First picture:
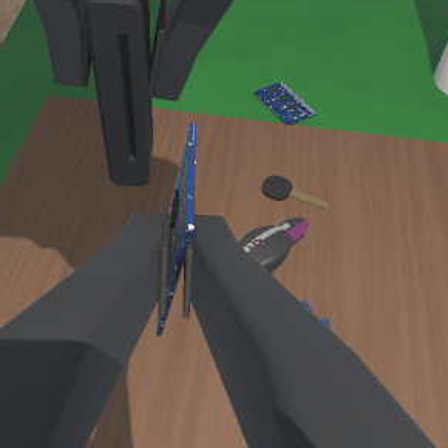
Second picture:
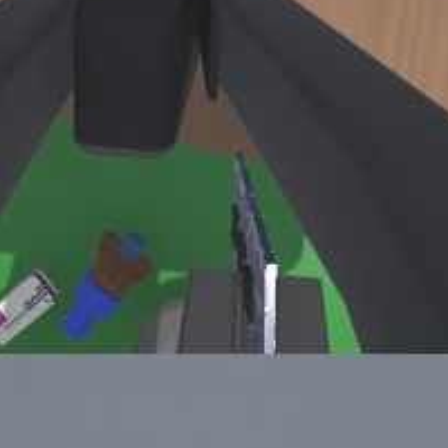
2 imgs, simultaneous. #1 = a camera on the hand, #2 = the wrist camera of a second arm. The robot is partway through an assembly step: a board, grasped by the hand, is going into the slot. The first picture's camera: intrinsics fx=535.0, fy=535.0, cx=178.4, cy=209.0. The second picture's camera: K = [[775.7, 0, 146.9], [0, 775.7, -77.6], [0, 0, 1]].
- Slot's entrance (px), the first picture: [128, 106]
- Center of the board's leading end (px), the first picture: [176, 191]
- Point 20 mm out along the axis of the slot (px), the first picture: [121, 160]
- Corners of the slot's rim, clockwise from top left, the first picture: [117, 34], [127, 34], [136, 161], [129, 160]
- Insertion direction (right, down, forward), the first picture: [0.05, -0.85, 0.52]
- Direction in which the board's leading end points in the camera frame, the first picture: [0.04, -0.79, 0.61]
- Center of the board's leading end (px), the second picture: [252, 197]
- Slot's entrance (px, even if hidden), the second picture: [168, 71]
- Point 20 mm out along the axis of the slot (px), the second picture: [166, 175]
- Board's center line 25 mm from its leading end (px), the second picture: [249, 325]
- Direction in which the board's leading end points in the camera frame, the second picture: [0.02, -1.00, -0.04]
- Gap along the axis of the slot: 25.6 mm
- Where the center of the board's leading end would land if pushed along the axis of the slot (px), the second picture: [256, 67]
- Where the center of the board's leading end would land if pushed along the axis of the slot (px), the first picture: [181, 121]
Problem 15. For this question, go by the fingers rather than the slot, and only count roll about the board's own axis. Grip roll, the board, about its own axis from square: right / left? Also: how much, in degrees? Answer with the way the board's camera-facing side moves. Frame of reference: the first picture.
Right, 7°
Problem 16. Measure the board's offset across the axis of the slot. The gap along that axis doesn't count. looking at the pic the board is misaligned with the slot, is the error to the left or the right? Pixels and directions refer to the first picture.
to the right
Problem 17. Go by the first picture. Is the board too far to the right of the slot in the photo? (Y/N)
Y
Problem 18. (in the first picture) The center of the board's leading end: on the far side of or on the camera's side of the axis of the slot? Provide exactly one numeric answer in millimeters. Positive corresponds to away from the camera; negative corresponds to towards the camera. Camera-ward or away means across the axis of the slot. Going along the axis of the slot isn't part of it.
+3.9
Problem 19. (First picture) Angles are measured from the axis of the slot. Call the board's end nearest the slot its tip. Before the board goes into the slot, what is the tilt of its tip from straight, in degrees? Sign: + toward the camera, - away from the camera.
-6°
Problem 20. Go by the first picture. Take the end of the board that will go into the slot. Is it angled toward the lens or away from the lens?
Away from the lens
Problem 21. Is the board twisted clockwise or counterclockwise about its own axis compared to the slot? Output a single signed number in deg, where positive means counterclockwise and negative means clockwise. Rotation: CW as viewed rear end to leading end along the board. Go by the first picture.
-7
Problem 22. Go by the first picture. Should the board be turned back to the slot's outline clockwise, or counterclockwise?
counterclockwise
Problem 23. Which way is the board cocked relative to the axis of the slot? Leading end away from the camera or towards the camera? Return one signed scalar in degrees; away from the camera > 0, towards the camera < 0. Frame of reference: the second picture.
+6
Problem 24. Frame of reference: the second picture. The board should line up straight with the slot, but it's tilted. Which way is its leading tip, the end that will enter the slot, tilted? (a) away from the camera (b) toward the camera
a
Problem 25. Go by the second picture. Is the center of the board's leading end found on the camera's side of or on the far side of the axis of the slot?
Far side
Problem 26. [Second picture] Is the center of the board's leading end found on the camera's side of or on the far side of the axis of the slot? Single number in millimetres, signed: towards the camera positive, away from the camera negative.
-4.3
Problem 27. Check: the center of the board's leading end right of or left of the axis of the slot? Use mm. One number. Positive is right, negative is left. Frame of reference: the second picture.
+16.2
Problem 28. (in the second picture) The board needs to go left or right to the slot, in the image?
Left
